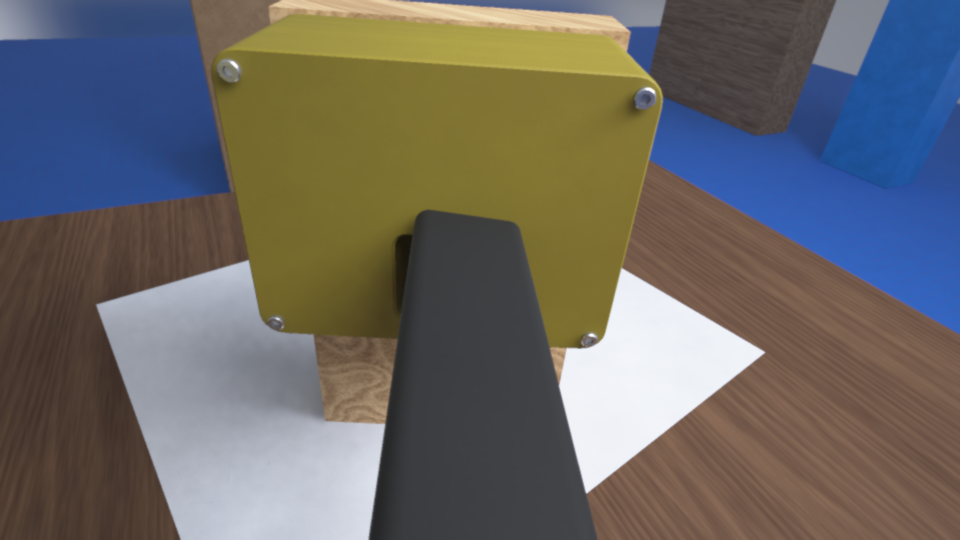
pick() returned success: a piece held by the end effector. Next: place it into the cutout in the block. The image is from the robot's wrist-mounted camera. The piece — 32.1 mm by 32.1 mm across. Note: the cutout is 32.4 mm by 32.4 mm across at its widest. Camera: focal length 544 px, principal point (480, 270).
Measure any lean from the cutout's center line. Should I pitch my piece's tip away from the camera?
No.
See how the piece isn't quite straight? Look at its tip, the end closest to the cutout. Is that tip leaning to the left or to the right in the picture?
Left
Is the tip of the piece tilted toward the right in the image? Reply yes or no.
no
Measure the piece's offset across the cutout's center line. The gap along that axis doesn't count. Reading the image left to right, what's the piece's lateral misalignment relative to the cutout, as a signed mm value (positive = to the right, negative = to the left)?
+5 mm
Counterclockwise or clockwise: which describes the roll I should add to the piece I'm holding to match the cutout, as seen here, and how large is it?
Counterclockwise, 6.4°.
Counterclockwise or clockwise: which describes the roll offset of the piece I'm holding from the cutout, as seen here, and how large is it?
Clockwise, 6.4°.
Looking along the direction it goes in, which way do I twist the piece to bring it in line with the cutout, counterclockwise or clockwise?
Twist it 6.4° counterclockwise.
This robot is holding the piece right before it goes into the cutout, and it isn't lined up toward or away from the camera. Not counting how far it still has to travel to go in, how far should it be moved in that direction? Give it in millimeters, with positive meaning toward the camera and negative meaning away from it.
-9 mm
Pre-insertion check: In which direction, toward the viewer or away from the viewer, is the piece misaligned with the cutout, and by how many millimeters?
Toward the viewer, 9 mm
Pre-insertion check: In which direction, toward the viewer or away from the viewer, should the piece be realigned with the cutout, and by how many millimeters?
Away from the viewer, 9 mm
